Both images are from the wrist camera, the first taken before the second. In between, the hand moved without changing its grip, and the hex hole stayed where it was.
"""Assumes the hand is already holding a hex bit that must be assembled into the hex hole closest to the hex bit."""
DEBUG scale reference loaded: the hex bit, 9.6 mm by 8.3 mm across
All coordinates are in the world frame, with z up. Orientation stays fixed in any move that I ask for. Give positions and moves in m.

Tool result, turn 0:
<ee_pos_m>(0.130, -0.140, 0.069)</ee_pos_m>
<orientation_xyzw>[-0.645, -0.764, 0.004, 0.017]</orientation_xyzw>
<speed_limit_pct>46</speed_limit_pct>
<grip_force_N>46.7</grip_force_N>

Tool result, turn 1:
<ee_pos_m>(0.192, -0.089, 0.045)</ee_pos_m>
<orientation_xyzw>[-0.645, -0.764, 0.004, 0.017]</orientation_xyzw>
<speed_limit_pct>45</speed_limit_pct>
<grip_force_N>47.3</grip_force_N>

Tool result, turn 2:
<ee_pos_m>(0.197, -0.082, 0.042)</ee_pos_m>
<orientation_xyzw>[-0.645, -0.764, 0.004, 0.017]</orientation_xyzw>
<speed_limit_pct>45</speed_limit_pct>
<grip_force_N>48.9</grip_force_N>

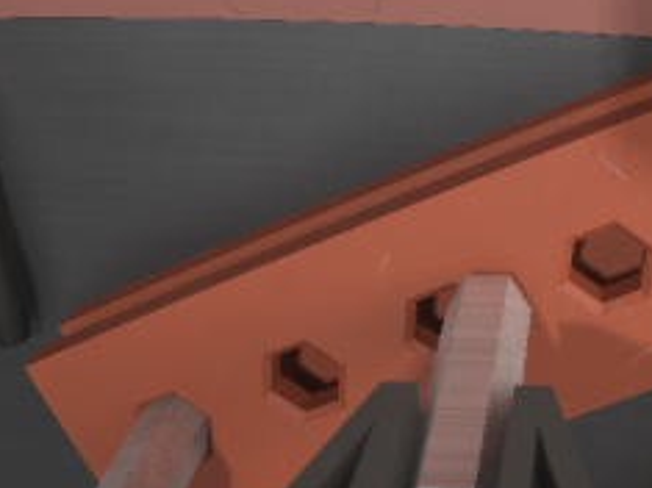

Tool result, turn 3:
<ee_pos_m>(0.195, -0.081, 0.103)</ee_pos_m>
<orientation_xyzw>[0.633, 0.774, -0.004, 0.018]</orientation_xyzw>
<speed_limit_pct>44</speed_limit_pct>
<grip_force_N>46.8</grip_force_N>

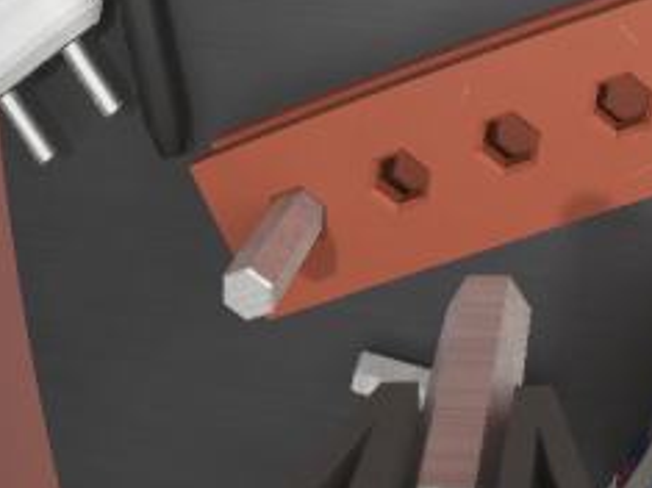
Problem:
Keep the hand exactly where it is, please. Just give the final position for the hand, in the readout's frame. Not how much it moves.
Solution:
(0.195, -0.081, 0.103)
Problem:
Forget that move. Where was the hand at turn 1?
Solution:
(0.192, -0.089, 0.045)
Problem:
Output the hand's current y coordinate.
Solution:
-0.081
